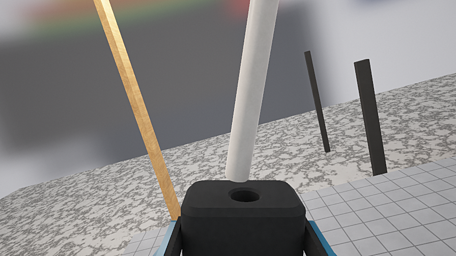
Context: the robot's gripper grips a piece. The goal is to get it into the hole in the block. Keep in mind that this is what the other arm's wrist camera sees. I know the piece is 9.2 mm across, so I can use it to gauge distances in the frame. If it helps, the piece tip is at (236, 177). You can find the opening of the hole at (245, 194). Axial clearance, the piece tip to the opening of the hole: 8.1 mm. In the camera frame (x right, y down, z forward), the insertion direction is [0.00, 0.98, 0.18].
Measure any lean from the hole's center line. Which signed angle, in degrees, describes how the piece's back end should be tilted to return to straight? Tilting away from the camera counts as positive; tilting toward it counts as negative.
+2°
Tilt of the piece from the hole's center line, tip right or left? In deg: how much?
left, 8°
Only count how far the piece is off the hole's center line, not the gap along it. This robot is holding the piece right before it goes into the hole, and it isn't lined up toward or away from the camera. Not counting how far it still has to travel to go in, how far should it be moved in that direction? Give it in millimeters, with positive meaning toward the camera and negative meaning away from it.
-3.2 mm
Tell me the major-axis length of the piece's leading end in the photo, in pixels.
22 px
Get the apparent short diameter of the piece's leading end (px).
9 px
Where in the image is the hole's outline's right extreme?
(259, 194)
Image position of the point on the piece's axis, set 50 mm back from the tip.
(258, 40)
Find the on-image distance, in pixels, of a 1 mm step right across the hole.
2.5
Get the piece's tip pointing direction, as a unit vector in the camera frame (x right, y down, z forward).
[-0.14, 0.97, 0.22]
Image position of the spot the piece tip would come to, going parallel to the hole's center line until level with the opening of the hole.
(236, 197)
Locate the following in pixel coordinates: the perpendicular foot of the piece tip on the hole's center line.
(245, 174)
